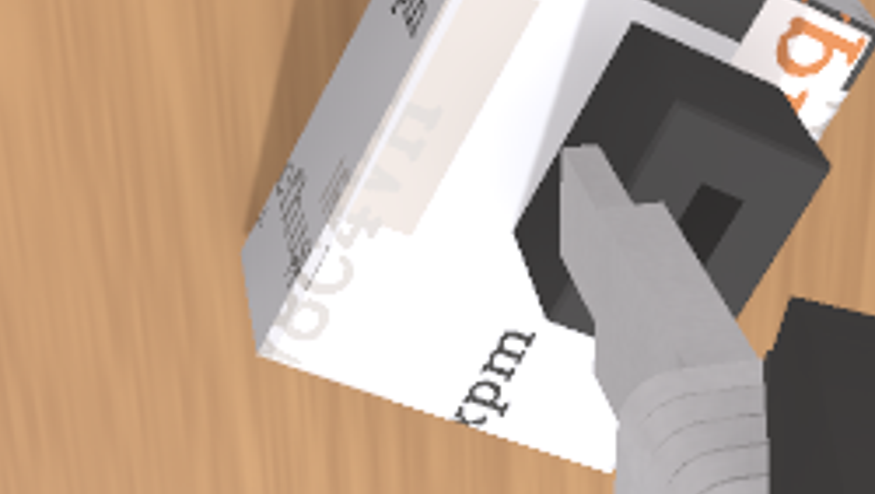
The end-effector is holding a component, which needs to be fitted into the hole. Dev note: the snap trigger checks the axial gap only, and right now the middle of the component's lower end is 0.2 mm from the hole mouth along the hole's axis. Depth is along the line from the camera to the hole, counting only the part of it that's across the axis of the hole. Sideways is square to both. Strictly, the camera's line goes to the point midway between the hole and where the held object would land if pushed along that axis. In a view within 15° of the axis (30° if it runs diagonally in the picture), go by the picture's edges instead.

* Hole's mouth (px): [690, 246]
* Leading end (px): [577, 197]
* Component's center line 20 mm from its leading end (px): [651, 333]
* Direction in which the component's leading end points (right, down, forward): [-0.30, -0.52, 0.80]
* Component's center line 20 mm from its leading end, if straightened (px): [638, 336]
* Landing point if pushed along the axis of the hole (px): [576, 196]
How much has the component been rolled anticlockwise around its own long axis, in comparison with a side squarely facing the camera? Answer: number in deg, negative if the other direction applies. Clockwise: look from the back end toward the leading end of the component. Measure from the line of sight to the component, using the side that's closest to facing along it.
-26.2
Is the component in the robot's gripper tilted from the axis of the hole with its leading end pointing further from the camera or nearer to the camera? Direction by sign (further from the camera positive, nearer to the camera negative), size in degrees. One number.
-1.0
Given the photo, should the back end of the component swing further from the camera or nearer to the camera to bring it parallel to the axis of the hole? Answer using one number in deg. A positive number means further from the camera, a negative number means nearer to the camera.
-1.0
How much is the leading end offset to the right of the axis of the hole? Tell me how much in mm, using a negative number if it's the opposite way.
-6.2
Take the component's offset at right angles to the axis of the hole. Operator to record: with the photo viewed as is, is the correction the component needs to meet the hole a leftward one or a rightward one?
Rightward
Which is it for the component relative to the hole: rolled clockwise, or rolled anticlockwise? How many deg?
27.8° anticlockwise
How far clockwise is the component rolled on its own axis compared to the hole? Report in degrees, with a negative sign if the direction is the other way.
-27.8
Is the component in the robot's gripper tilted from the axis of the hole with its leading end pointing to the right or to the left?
Left
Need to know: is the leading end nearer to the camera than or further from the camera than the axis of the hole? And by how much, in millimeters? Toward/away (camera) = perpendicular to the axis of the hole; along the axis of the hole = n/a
8.4 mm nearer
